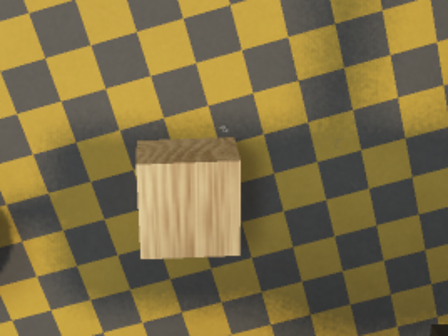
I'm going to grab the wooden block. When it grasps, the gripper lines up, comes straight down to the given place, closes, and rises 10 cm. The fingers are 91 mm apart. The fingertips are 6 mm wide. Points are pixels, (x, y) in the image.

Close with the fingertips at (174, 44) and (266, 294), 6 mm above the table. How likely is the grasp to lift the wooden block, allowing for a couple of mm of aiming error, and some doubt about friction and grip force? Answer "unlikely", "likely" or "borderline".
borderline
